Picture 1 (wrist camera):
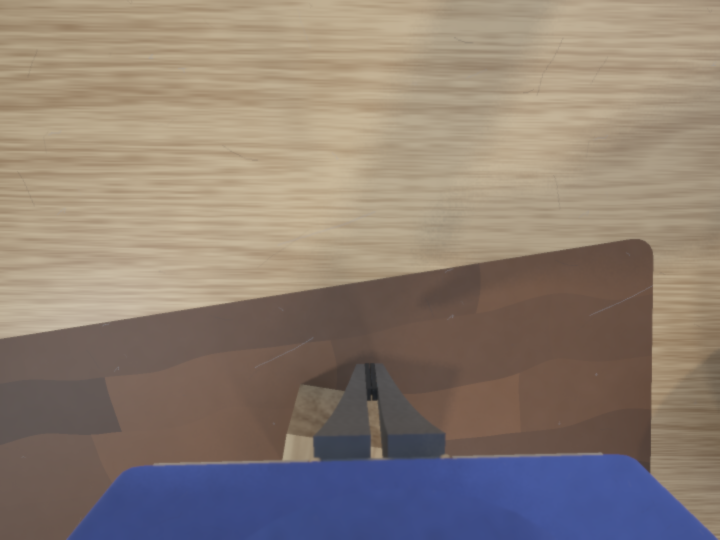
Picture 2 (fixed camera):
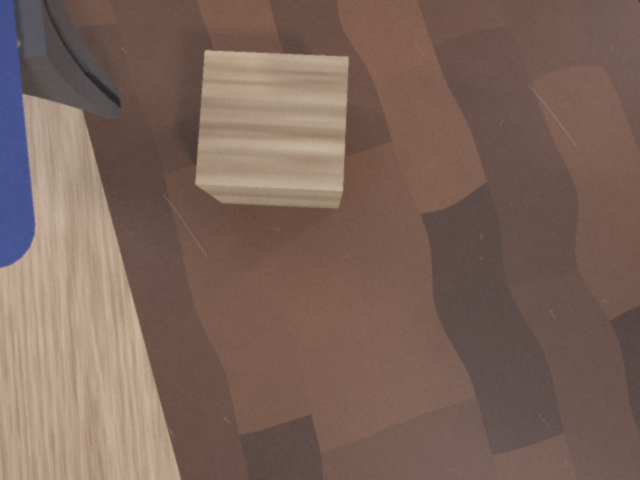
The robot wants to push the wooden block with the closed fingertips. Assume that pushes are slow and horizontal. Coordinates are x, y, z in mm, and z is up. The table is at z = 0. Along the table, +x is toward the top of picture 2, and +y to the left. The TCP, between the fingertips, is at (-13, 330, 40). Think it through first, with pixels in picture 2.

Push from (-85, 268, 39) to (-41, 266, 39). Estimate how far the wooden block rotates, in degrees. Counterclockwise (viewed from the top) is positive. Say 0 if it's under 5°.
Center of mass: (278, 137)
Path: (265, 282) to (271, 172)
The line of the push goes through the center of mass.
That leaves almost no lever to turn it.
Answer: 0
